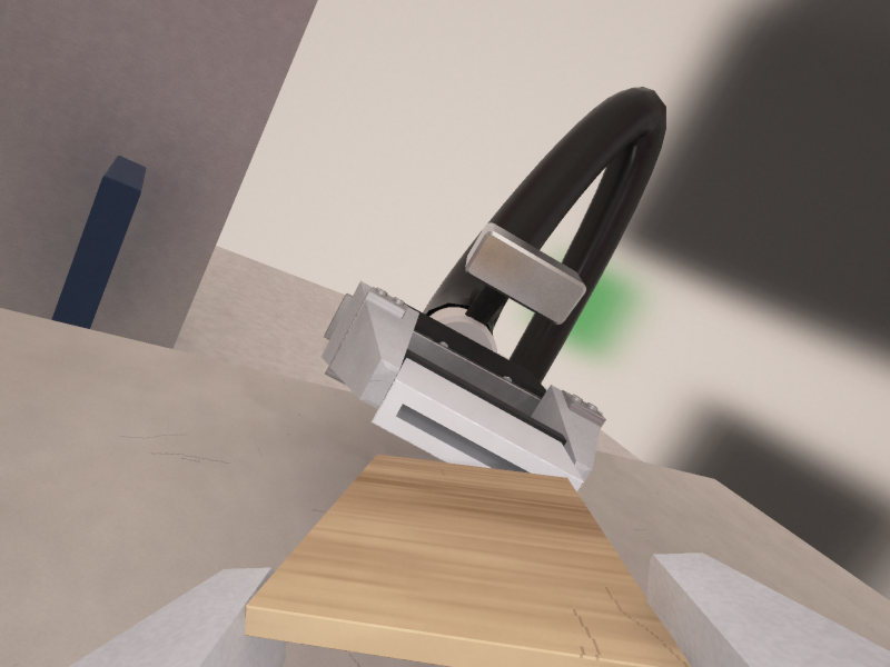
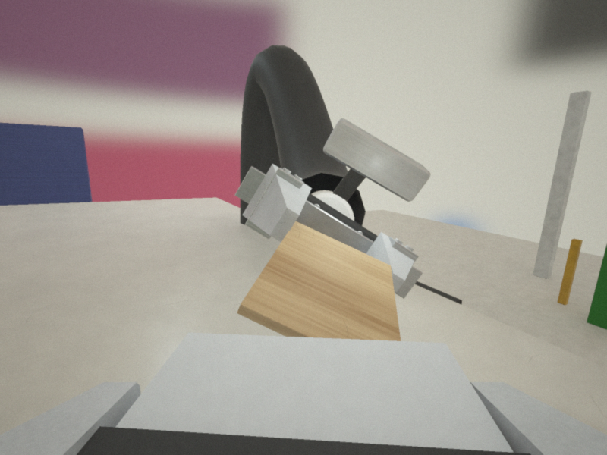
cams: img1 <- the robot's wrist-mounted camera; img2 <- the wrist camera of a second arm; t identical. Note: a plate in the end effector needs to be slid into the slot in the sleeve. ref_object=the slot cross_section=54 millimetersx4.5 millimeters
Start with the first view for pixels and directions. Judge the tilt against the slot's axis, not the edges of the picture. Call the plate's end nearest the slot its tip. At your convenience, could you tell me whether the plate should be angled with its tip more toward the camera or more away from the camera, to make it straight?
Toward
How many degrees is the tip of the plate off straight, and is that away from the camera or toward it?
9.8°, away from the camera
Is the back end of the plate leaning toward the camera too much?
Yes
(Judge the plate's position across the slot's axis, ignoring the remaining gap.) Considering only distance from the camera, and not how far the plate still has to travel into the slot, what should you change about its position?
Move it closer to the camera
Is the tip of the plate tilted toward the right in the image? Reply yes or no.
yes
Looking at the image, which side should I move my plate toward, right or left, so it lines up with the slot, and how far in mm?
Right, 2.8 mm
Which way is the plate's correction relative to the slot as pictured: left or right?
Right
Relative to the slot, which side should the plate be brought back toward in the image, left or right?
Right
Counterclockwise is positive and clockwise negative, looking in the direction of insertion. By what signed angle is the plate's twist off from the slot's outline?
+23.7°
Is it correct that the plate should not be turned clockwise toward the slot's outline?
No
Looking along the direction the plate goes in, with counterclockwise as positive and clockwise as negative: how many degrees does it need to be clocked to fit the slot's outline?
-23.7°
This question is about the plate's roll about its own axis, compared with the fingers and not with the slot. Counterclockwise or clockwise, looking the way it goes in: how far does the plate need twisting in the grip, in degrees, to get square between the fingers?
counterclockwise, 8.4 degrees
